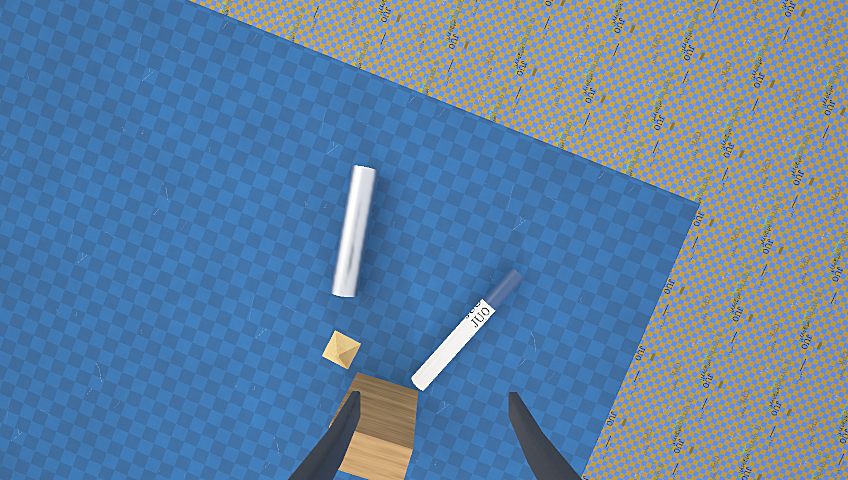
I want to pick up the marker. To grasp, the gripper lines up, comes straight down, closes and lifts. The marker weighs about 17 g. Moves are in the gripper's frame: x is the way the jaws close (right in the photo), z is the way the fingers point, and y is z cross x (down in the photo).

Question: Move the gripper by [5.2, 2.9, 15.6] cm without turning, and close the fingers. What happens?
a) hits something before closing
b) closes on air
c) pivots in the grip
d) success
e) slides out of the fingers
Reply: a
